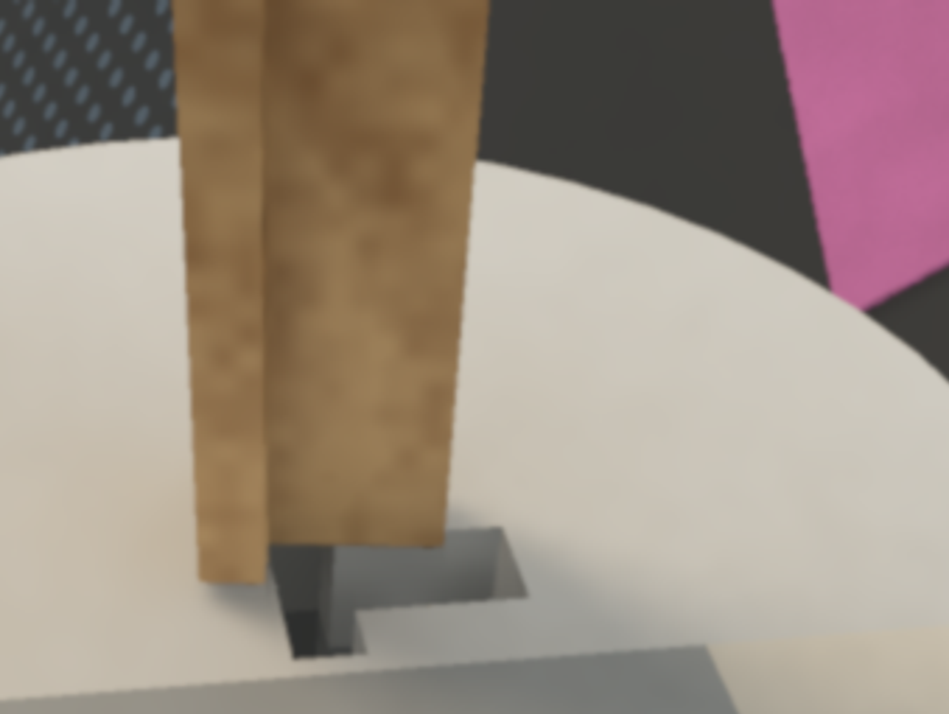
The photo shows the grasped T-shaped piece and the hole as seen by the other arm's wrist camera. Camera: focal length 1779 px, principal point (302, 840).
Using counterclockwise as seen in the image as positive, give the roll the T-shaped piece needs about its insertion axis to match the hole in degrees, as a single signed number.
10.9

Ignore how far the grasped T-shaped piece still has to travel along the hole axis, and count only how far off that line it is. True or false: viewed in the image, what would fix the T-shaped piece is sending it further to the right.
True

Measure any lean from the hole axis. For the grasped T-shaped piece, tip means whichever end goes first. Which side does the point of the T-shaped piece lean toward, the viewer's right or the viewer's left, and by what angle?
The viewer's right, 1.6°

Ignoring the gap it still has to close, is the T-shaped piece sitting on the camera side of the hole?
No

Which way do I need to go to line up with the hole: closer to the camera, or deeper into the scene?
Closer to the camera.
